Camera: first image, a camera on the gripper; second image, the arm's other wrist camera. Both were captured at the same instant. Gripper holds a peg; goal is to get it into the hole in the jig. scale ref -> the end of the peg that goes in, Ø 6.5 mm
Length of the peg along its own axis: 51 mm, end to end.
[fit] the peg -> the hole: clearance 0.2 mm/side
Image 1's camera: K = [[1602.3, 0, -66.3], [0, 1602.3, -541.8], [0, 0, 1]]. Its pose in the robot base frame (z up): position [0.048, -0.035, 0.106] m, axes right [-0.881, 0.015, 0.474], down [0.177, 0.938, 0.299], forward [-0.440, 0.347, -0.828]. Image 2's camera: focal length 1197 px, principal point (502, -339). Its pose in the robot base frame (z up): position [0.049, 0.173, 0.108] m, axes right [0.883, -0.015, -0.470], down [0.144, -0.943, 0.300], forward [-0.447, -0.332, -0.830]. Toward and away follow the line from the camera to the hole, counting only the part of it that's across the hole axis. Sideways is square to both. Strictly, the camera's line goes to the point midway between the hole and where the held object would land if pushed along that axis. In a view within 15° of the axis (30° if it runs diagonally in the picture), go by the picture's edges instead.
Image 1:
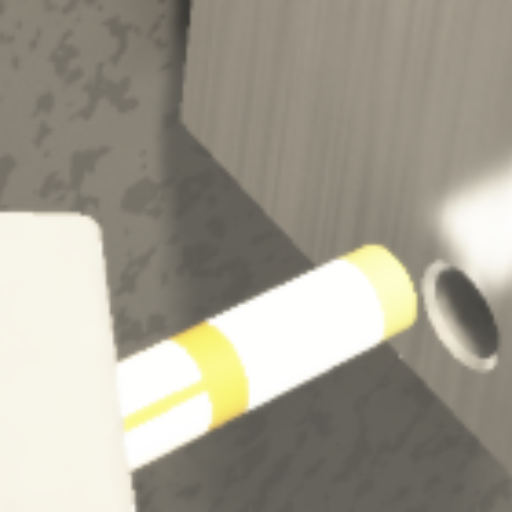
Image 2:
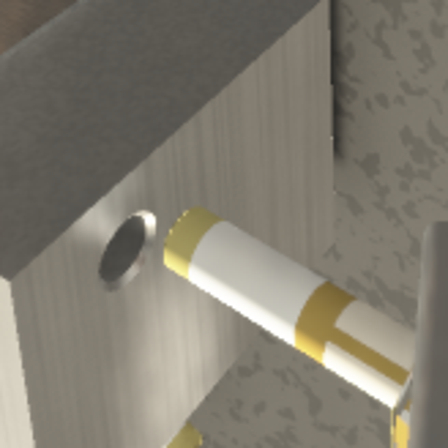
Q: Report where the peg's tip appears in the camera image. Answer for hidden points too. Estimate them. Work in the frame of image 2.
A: (181, 234)
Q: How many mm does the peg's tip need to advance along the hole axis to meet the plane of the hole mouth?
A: 3.1 mm
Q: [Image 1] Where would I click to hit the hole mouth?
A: (460, 315)
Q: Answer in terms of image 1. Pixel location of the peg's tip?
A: (390, 284)
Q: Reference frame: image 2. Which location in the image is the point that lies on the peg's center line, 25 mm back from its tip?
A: (372, 350)
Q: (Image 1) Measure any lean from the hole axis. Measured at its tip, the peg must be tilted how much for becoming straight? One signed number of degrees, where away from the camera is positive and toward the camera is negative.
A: -3°
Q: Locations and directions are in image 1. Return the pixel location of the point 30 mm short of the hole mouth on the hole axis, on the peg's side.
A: (152, 473)
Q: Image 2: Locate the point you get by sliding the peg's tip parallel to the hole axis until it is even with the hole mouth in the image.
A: (159, 222)
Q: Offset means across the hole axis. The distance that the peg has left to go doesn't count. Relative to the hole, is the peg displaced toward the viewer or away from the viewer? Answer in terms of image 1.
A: Away from the viewer
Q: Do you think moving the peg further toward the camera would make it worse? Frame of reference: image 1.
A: No
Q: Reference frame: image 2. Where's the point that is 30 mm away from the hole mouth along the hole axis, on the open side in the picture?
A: (367, 380)
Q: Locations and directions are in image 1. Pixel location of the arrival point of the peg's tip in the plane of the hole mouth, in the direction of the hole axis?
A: (418, 270)
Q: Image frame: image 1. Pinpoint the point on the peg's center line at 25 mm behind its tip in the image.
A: (145, 405)
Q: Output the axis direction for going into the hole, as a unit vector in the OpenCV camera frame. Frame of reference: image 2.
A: [-0.88, -0.19, 0.43]
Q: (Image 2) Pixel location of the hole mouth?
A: (127, 250)
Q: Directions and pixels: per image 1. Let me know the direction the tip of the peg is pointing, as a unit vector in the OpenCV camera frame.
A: [0.86, -0.10, 0.50]
